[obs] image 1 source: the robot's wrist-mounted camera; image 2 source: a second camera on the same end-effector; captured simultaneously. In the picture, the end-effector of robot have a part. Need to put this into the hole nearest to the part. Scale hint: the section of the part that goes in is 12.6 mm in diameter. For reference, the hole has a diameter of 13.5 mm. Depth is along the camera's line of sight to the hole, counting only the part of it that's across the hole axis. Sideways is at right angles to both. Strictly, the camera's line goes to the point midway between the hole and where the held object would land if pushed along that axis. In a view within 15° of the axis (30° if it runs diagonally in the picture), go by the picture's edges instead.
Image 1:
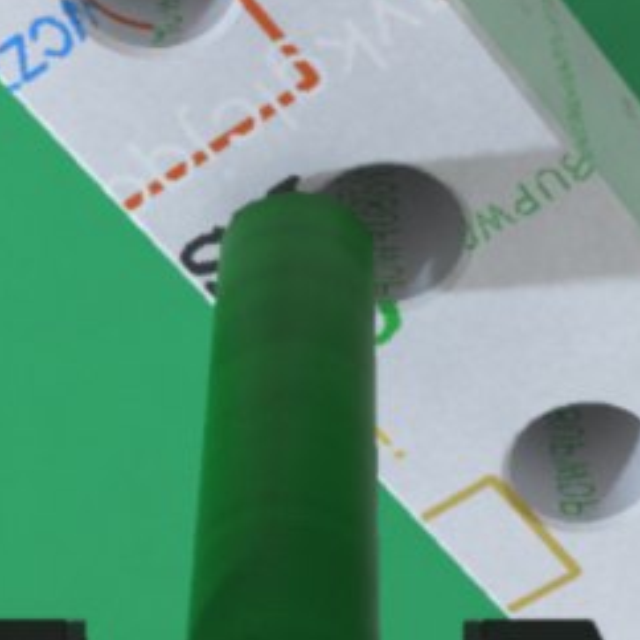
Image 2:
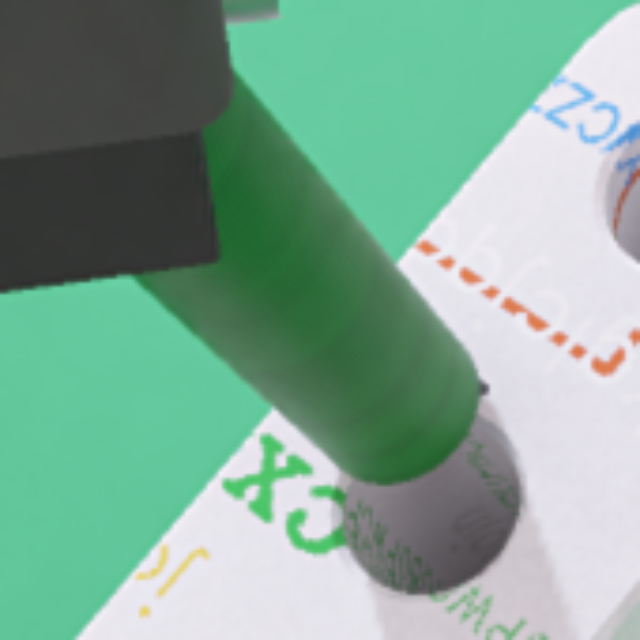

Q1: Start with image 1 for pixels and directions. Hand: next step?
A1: Swing the part's rear end 3 degrees closer to the camera, pivoting on its tip. Move the part 7.1 mm right. Then guide it straight in.
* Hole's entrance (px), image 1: [384, 238]
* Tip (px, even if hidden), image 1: [297, 243]
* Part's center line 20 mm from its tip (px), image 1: [291, 401]
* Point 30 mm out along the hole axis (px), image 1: [401, 469]
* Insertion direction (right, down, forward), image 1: [0.00, -0.55, 0.84]
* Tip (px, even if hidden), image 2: [407, 413]
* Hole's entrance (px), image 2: [427, 502]
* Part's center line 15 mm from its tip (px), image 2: [319, 320]
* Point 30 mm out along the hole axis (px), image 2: [260, 314]
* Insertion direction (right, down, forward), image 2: [0.26, 0.35, 0.90]
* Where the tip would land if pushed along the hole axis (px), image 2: [409, 415]
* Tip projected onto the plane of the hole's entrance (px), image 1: [297, 240]
